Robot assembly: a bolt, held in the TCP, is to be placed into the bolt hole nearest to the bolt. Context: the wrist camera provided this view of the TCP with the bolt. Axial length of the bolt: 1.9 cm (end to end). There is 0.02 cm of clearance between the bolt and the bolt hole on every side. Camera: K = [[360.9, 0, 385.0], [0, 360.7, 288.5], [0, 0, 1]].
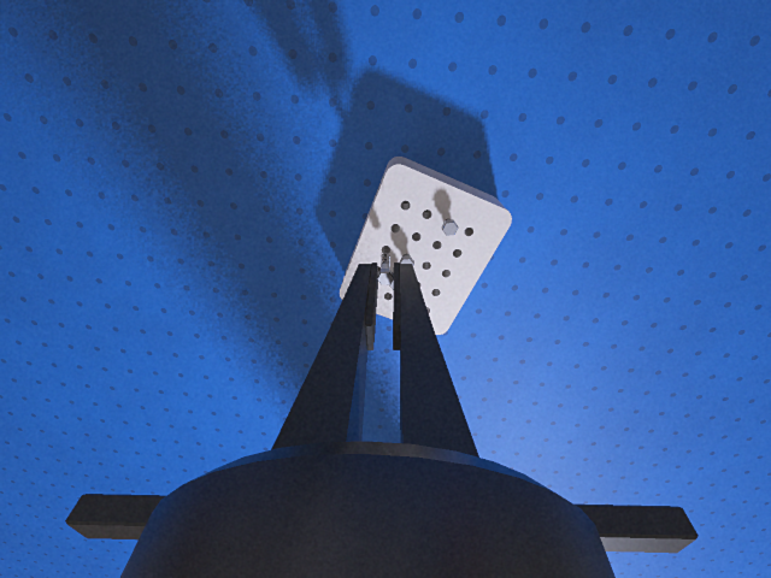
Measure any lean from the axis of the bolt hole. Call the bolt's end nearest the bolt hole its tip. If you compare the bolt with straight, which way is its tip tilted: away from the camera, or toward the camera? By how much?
Toward the camera, 5 degrees
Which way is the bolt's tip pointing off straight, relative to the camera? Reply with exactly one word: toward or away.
toward
